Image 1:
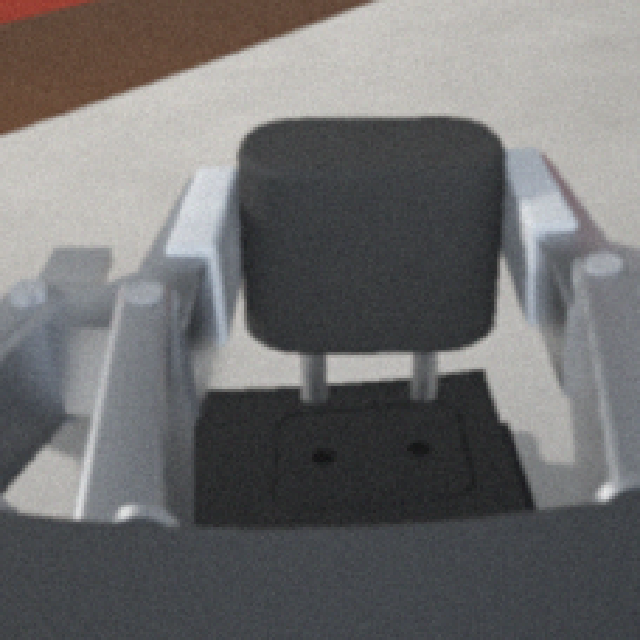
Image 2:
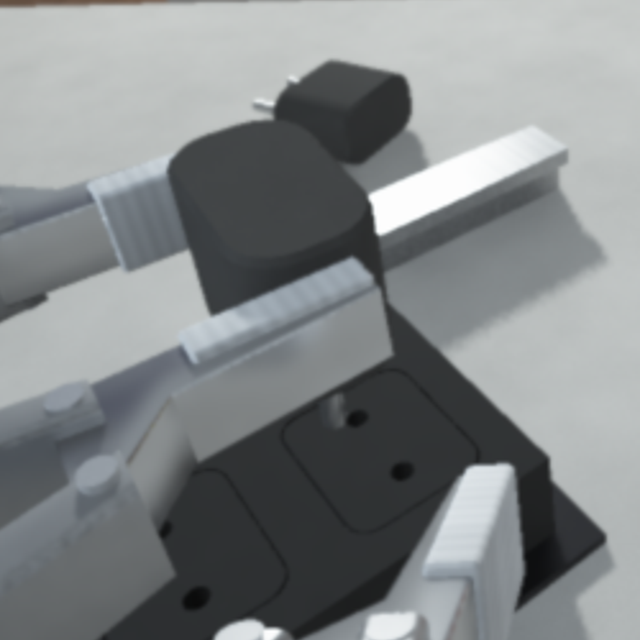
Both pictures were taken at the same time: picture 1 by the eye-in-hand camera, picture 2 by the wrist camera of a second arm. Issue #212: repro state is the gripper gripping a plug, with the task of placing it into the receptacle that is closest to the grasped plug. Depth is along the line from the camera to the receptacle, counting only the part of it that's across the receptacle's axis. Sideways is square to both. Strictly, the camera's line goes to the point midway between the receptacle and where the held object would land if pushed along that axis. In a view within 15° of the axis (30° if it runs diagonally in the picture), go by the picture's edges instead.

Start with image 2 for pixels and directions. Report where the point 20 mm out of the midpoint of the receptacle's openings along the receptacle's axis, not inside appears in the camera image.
(364, 376)
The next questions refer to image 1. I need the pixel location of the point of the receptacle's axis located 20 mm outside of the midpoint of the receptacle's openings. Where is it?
(366, 377)
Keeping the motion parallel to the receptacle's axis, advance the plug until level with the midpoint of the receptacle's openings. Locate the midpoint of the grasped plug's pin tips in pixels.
(373, 487)
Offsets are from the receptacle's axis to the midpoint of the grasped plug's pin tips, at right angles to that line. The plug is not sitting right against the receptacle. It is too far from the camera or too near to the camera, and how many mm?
Too near to the camera, by 10.2 mm.
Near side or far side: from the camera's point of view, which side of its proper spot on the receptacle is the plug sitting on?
Near side
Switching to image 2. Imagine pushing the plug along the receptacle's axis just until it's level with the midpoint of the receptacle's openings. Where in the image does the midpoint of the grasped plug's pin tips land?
(334, 469)
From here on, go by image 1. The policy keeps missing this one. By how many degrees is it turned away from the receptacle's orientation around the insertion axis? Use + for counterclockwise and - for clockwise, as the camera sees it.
-3°
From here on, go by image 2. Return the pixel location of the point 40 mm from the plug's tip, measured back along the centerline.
(277, 228)
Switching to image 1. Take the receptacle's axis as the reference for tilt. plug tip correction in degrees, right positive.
3
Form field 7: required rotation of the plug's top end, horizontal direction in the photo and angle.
Left, 3°
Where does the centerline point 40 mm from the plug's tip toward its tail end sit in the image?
(371, 197)
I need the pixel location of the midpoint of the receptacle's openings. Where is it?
(371, 453)
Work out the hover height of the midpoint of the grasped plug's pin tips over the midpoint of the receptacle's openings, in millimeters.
23.0 mm
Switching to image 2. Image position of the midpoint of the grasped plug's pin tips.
(313, 390)
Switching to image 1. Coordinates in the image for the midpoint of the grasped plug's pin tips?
(368, 398)
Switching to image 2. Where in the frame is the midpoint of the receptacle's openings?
(379, 444)
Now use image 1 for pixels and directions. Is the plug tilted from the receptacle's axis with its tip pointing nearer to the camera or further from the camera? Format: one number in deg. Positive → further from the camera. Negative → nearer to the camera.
-1
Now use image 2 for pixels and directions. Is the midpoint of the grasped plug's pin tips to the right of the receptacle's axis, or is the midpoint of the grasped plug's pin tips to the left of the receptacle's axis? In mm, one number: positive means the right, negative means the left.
-9.8
